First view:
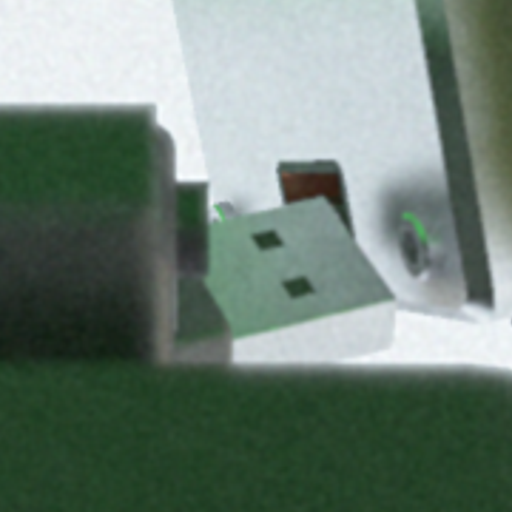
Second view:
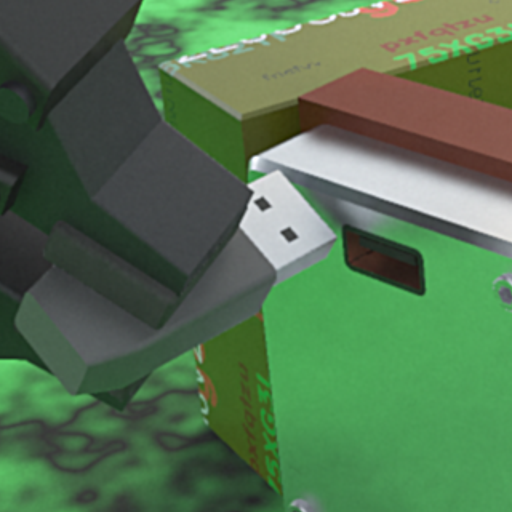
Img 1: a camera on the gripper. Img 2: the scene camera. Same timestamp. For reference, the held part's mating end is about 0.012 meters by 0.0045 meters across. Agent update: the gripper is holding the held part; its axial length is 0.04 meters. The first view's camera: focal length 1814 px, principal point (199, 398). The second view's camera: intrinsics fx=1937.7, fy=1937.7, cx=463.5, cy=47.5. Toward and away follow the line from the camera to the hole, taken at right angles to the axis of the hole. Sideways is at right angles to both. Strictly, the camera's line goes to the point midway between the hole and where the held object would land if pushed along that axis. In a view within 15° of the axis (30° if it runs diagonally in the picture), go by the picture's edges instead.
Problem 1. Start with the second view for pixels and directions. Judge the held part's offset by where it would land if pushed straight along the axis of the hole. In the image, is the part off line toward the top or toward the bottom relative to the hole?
Toward the top
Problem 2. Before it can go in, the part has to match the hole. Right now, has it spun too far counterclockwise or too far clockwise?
clockwise
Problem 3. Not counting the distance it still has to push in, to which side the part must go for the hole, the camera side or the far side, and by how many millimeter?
To the camera side, 7 mm.
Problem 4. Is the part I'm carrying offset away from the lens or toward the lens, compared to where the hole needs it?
It's offset away from the lens.
